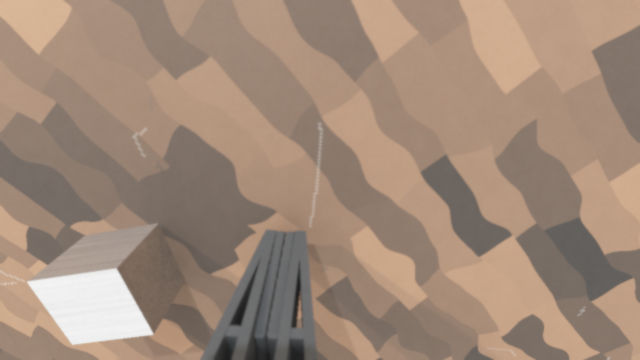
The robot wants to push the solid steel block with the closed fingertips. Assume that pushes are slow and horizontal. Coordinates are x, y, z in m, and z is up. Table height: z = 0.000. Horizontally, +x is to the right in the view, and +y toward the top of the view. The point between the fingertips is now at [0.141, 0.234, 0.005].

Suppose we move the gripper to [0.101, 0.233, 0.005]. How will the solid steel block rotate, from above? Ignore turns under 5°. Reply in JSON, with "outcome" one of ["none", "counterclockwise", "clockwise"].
{"outcome": "counterclockwise"}

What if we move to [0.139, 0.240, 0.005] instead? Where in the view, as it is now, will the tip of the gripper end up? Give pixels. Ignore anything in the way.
[280, 225]
